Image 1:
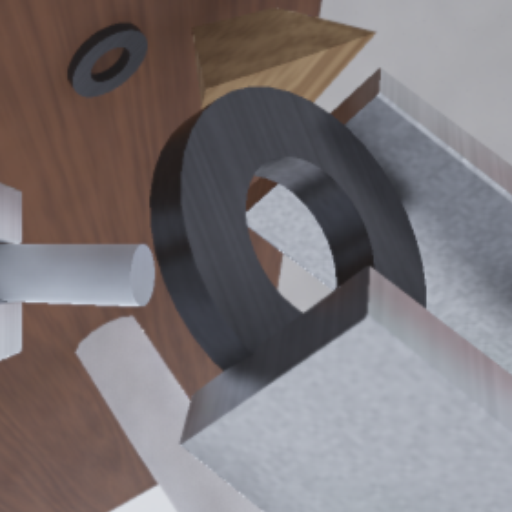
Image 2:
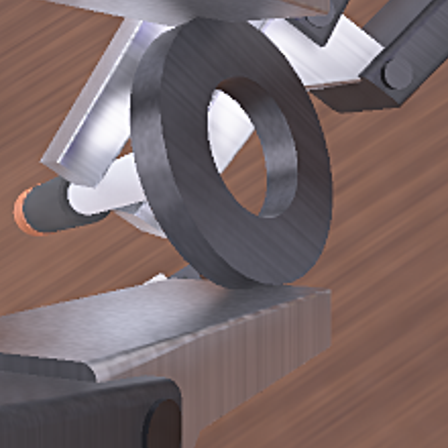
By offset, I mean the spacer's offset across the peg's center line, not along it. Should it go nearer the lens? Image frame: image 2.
Yes
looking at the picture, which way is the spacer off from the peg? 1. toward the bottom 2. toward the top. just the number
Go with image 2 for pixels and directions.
1
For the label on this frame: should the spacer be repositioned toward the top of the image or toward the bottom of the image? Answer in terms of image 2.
Top
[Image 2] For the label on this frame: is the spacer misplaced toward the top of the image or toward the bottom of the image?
Bottom
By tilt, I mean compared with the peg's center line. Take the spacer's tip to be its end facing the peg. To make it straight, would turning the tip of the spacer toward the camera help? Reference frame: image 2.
No
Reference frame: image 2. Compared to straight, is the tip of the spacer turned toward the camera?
Yes
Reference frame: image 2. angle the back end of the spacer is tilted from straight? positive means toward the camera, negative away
-33°
